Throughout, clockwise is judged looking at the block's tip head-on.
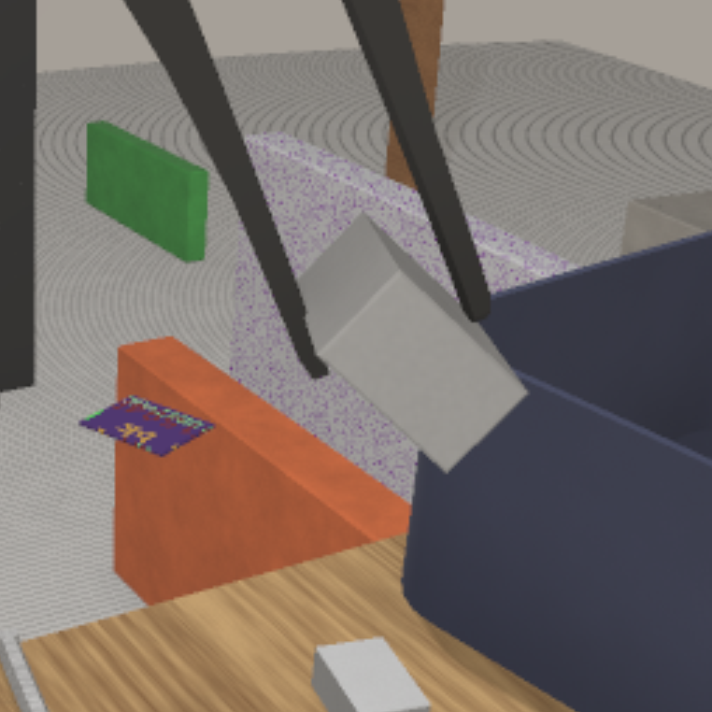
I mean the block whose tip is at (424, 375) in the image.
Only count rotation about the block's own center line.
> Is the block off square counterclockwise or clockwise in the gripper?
Counterclockwise
